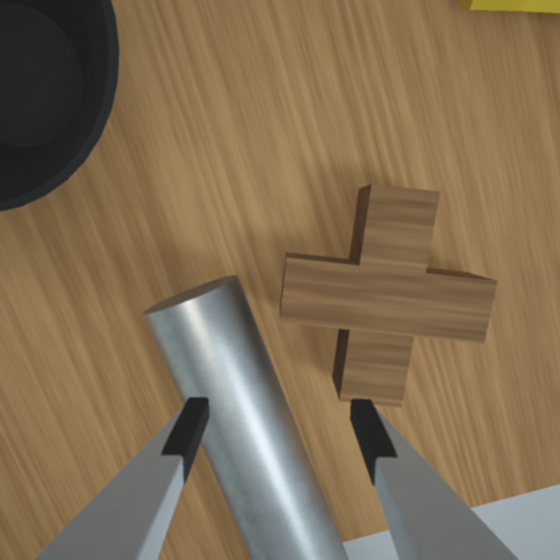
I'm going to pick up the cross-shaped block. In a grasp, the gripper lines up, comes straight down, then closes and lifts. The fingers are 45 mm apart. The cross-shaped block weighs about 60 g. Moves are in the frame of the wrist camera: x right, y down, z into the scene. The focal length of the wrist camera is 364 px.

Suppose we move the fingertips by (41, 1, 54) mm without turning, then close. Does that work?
Yes.

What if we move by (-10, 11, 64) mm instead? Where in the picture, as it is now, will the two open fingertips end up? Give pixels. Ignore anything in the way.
(213, 384) and (304, 385)

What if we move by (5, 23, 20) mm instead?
(233, 451) and (353, 452)

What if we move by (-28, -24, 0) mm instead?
(123, 333) and (263, 334)

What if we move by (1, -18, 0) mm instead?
(212, 352) and (352, 353)

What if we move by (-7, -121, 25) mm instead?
(204, 74) and (319, 75)

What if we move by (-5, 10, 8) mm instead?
(199, 429) and (330, 430)
